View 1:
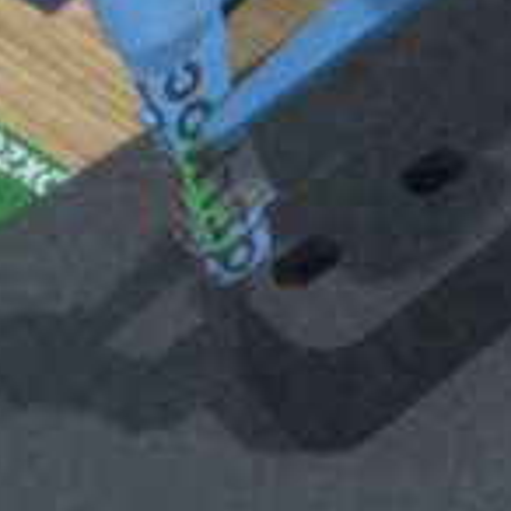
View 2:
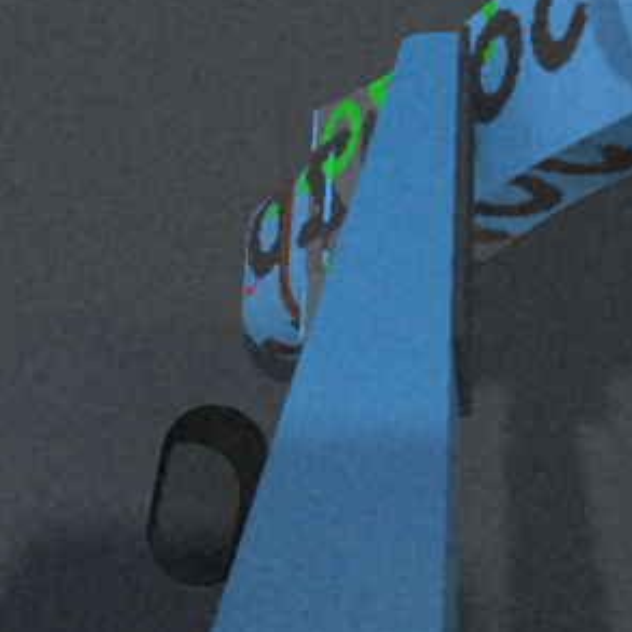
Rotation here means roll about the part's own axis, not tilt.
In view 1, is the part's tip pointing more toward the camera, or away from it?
Away

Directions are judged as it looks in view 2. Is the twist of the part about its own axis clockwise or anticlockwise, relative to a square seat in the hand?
Clockwise

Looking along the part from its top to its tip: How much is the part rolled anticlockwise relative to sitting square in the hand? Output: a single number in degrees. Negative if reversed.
-2

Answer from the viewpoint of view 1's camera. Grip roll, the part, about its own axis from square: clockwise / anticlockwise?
Clockwise

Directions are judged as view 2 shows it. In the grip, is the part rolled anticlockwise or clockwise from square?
Clockwise
